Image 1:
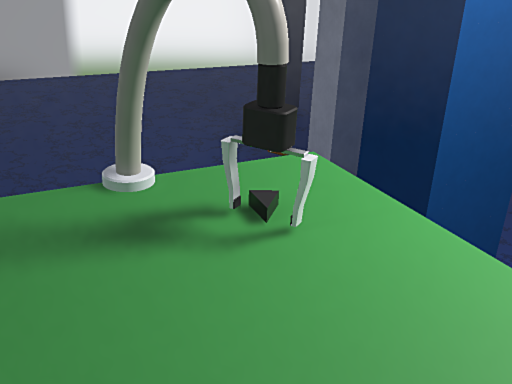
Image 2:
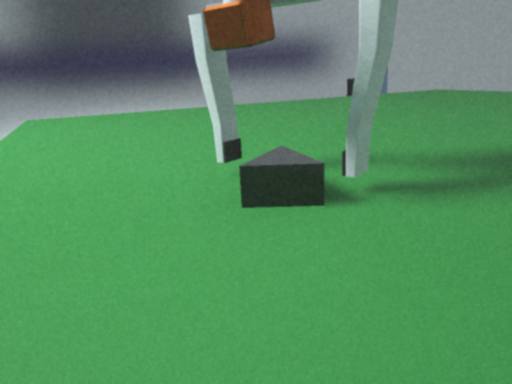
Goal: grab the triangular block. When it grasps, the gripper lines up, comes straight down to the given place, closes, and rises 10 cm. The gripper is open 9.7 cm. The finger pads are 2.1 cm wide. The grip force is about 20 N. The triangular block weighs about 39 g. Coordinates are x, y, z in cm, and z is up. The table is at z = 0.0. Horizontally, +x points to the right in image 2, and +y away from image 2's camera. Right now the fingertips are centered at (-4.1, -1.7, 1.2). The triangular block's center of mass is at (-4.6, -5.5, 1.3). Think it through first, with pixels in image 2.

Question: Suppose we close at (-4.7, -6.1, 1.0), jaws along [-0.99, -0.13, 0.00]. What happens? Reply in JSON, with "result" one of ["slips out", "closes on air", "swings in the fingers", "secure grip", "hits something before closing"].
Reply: Open fingertips: (202, 189) and (354, 177)
Their height above the table: 1.0 cm
Way in: clear.
The fingers overlap it by 1.6 cm from their tips.
Width at the pads: 4.4 cm
Once gripped, the pads press on it about 20° from head-on.
Weight: about 39 g
Center of mass: (282, 177), 0.6 cm horizontally from the middle of where it's gripped
The pads can hold that.
Answer: {"result": "secure grip"}
